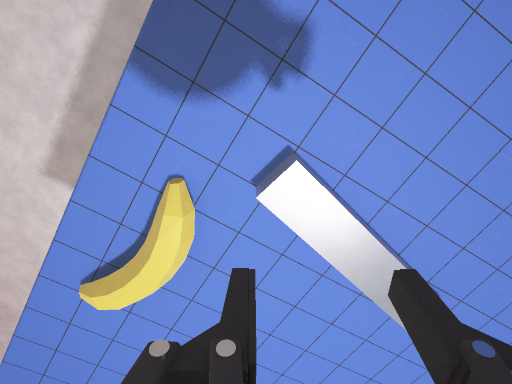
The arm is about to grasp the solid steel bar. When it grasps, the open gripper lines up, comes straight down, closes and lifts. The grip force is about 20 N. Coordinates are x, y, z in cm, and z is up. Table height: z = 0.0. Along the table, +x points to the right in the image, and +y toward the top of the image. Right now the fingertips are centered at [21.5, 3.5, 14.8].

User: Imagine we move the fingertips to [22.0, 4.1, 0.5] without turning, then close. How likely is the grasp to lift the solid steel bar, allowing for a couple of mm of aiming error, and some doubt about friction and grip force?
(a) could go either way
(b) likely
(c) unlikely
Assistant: c
